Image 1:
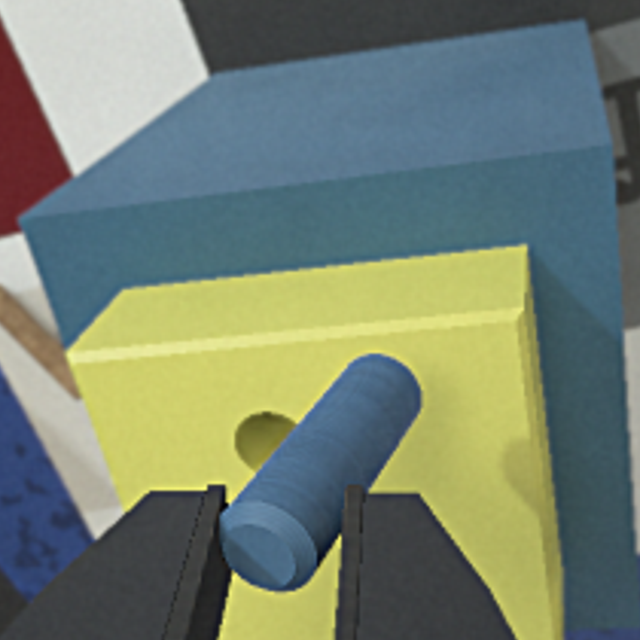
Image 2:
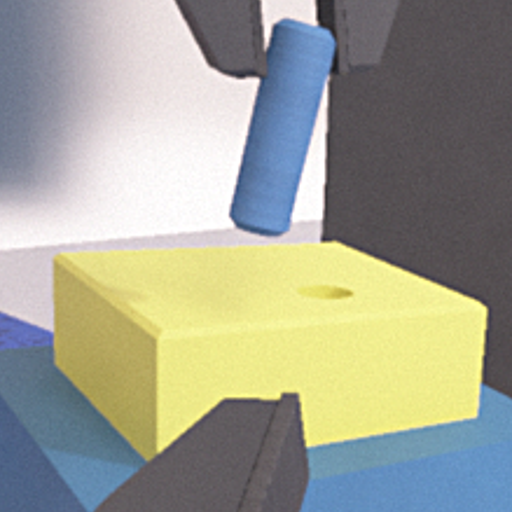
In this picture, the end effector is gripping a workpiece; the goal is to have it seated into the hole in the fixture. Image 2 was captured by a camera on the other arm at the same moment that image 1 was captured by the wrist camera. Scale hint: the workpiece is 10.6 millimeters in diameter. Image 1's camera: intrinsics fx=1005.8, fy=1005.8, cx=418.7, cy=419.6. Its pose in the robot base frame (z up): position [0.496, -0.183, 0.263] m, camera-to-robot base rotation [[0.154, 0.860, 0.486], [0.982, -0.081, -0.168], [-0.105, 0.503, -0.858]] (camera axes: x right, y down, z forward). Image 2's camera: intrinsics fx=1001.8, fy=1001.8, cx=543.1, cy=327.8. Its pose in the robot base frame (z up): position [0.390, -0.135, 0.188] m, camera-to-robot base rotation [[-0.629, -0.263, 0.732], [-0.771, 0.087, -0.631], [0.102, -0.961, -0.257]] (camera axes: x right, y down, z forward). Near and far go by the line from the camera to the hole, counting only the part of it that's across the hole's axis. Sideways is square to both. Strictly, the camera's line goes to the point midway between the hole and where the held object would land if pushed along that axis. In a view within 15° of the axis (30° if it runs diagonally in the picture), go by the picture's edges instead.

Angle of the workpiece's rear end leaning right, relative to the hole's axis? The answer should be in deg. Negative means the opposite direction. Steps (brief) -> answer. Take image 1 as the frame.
Tip at x=385, y=387
30 mm back along its center line: x=284, y=522
If it were straight, that would be at x=344, y=532
The difference has a component of 59.2 px left
At about 10.15 px/mm, that's 59.2 / 10.15 = 5.8 mm
Its rear end leans asin(5.8 / 30) = 11° that way, so its tip points right
So: -11
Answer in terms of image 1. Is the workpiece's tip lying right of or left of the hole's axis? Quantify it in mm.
right, 11.6 mm
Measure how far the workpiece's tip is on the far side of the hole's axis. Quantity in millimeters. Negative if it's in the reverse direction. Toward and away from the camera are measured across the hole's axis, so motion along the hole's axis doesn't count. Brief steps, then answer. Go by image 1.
Image 1: tip at x=385, y=387, hole at x=271, y=445
Image 2: tip at x=256, y=231, hole at x=325, y=292
Let g be the gap along the axis, d the offset away from image 1's camera, and s the offset to the right in image 1
s ≈ 11.6 mm
In image 1 it looks -12.1 mm out along the axis: 0.57 g + 0.82 d - 0.06 s = -12.1
In image 2 it looks 9.8 mm out along the axis: 0.97 g + 0.24 d = 9.8
Solving: g = 16.4 mm, d = -25.3 mm
So: -25.3
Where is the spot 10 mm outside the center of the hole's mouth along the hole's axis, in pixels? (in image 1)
x=255, y=482
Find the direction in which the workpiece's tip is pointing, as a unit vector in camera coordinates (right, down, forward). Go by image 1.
[0.31, -0.47, 0.83]
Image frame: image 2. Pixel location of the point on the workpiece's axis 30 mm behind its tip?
x=298, y=59
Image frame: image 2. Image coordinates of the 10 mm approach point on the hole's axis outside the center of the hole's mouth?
x=327, y=243
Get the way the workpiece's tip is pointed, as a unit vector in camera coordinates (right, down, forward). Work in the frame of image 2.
[-0.28, 0.95, 0.15]
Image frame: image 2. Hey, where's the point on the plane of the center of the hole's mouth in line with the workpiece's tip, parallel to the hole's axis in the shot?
x=253, y=322
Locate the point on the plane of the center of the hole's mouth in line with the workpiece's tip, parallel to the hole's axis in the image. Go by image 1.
x=401, y=331
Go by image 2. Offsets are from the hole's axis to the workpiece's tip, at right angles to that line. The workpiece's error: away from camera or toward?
Toward the camera.
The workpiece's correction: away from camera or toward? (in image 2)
Away from the camera.
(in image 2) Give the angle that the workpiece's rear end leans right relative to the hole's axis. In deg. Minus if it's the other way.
11
